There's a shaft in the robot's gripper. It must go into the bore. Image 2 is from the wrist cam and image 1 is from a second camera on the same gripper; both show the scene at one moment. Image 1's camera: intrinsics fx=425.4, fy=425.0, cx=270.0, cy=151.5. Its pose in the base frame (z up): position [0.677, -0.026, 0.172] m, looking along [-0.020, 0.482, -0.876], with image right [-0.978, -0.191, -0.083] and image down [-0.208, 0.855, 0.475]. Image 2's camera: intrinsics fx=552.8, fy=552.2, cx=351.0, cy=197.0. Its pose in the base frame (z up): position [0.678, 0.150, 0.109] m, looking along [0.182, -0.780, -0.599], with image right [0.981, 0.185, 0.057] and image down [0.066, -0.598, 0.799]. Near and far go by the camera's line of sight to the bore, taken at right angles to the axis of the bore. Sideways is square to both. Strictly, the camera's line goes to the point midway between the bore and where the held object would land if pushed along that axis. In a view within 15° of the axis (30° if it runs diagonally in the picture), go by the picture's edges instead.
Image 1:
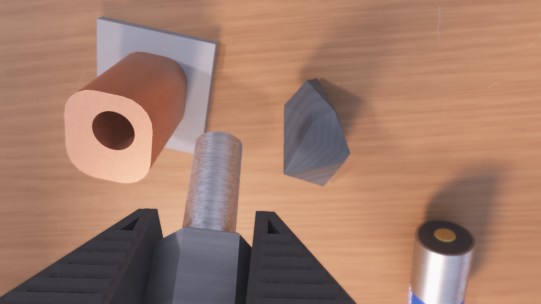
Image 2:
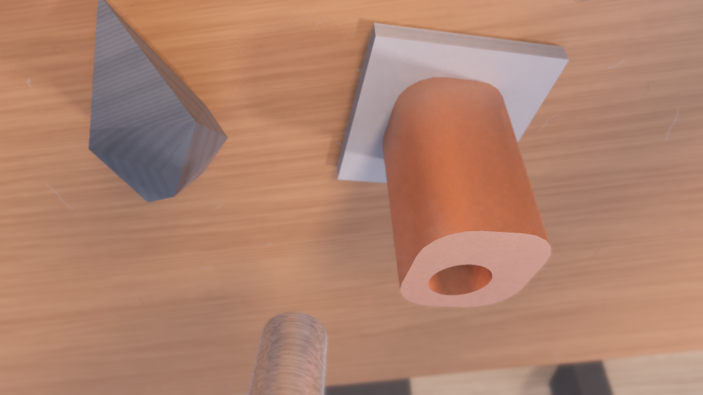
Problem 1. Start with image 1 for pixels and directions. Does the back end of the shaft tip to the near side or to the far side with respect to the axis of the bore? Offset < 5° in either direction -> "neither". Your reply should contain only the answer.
Far side

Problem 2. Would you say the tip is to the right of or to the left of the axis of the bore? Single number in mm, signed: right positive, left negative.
29.3

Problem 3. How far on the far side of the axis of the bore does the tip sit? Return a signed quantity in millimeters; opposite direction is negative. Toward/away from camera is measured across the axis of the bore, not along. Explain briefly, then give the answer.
Image 1: tip at x=219, y=145, bore at x=113, y=131
Image 2: tip at x=294, y=338, bore at x=460, y=280
Let g be the gap along the axis, d the offset away from image 1's camera, and s the offset to the right in image 1
s ≈ 29.3 mm
In image 1 it looks -16.7 mm out along the axis: 0.58 g + 0.8 d - 0.14 s = -16.7
In image 2 it looks 6.3 mm out along the axis: 0.89 g - 0.29 d - 0.35 s = 6.3
Solving: g = 10.9 mm, d = -23.6 mm
=> -23.6

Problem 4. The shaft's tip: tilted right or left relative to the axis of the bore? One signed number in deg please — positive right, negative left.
-18
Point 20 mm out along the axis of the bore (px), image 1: x=85, y=160
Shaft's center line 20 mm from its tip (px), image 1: x=212, y=205
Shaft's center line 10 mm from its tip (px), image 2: x=289, y=371
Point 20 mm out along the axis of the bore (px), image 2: x=477, y=367
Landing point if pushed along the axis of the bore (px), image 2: x=294, y=293
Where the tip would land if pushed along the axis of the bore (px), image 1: x=225, y=130
